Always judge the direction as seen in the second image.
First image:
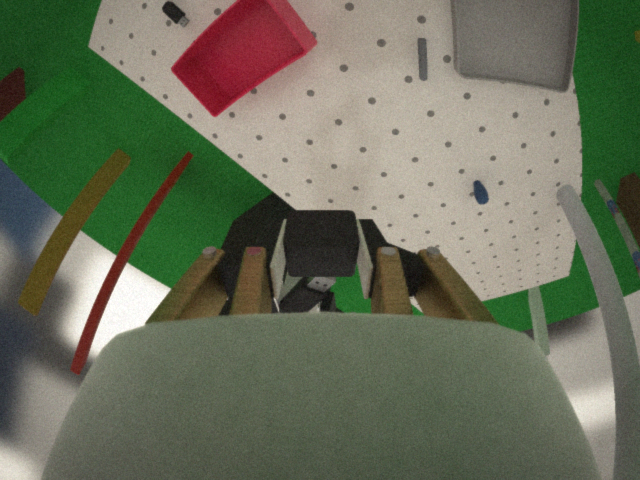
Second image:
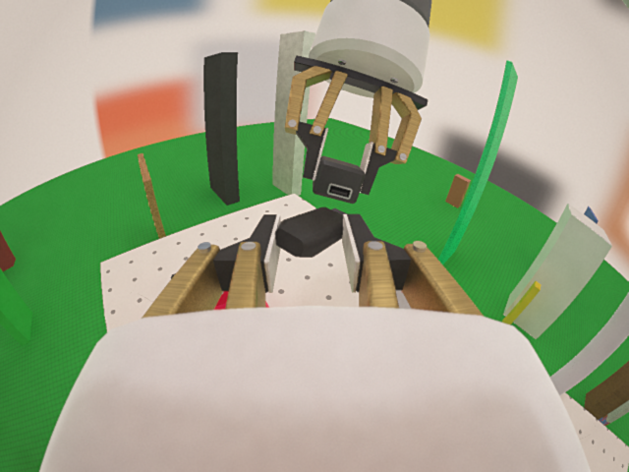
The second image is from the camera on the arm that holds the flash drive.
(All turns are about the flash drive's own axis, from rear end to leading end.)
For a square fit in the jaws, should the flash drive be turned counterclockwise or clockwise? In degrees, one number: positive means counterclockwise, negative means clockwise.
19.0

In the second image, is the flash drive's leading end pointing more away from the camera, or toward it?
Away
